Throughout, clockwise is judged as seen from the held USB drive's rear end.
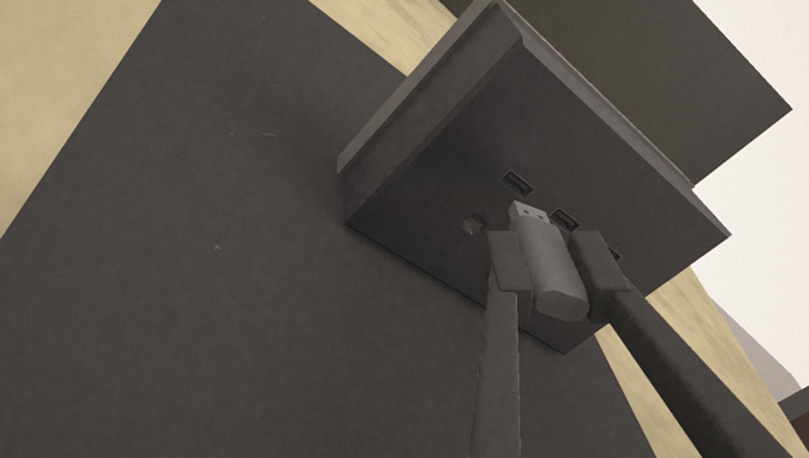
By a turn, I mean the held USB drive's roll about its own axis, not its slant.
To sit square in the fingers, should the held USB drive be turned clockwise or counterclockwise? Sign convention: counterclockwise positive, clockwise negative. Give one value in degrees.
23
